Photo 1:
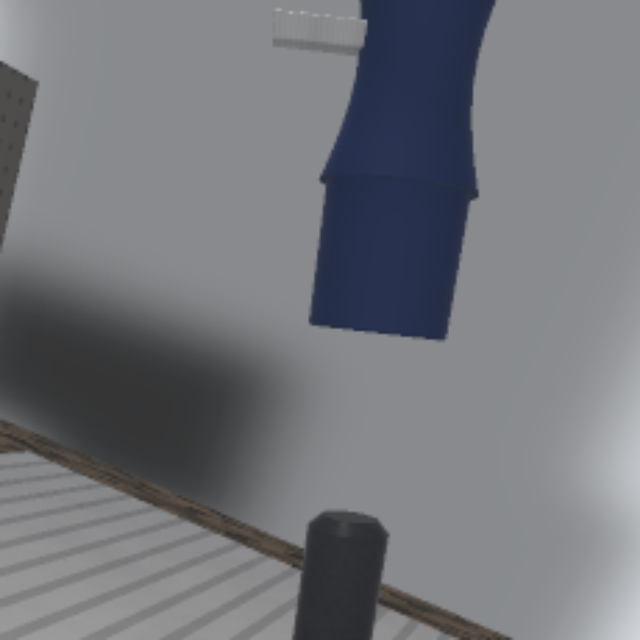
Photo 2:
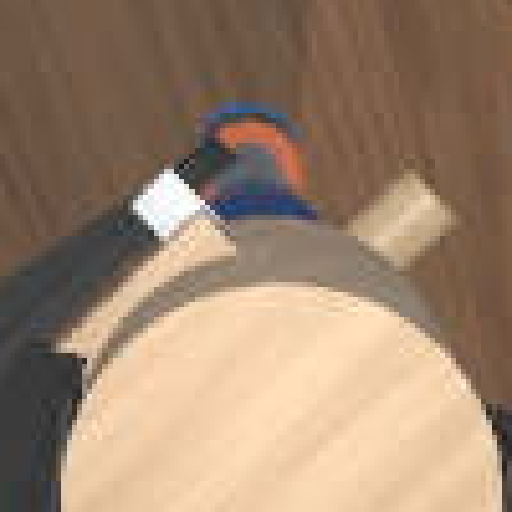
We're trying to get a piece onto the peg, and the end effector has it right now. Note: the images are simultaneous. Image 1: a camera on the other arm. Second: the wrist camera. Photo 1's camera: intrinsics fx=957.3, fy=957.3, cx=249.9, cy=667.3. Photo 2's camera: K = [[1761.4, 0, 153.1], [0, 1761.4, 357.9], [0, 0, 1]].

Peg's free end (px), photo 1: (350, 516)
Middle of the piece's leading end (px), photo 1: (376, 333)
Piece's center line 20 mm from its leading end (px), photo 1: (405, 142)
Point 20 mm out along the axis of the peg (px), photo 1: (374, 350)
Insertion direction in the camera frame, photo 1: [-0.11, 0.93, 0.34]
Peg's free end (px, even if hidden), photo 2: (253, 221)
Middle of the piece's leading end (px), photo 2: (255, 250)
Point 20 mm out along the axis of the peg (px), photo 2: (255, 247)
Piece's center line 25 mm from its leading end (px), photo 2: (259, 291)
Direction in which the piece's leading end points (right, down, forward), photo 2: [0.04, -0.23, 0.97]
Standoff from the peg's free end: 22 mm
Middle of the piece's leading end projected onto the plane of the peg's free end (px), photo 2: (252, 221)
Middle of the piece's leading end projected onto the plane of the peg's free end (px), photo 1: (349, 516)
